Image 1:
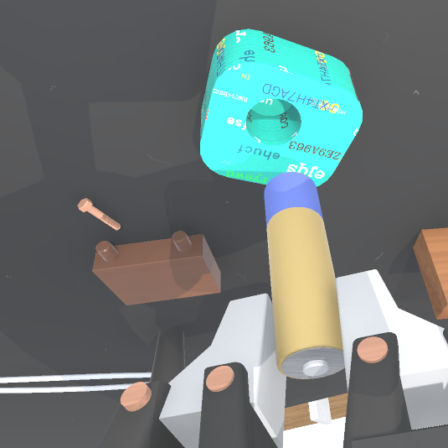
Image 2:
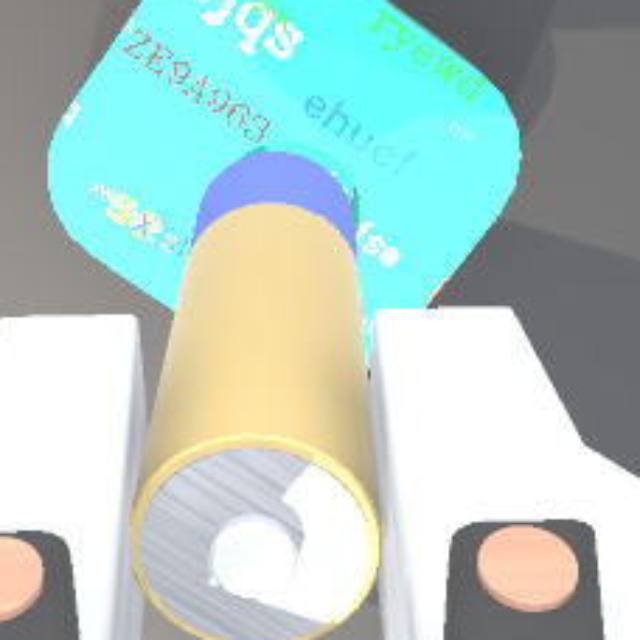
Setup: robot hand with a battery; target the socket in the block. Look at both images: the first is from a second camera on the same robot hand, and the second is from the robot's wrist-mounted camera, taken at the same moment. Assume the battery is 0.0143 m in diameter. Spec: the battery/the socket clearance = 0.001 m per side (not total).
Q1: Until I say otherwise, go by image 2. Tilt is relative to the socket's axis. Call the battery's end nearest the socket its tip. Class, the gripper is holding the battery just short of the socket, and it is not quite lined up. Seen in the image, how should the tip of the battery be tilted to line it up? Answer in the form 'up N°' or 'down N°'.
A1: down 7°

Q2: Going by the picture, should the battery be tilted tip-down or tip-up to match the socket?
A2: tip-down

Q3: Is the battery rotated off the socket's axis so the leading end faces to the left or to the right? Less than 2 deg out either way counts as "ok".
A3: ok

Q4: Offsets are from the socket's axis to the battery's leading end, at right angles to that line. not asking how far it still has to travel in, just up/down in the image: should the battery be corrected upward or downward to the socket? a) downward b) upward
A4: a

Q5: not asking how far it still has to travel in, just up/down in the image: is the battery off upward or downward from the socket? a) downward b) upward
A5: b

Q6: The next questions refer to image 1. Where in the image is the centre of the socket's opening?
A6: [273, 123]

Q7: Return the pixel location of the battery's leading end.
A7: [290, 192]

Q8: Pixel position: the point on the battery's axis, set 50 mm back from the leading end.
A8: [315, 364]

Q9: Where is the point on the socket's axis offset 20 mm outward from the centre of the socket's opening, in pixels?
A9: [279, 172]

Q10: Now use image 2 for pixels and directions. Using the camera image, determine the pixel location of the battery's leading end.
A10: [275, 224]

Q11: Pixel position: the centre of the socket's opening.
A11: [286, 214]

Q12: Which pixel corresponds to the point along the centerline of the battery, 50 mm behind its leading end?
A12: [254, 550]

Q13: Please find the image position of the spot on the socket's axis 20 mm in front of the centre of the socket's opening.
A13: [288, 266]

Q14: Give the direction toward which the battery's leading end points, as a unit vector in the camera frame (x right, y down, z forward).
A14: [0.03, -0.37, 0.93]

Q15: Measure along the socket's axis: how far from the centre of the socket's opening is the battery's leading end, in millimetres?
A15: 23 mm

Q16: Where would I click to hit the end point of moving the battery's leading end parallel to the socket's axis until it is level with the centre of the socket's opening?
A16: [275, 170]

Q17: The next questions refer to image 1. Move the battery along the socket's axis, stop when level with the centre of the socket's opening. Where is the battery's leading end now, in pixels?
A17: [282, 135]

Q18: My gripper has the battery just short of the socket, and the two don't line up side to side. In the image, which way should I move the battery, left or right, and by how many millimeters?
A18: Left, 2 mm

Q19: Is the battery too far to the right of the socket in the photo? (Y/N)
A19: Y
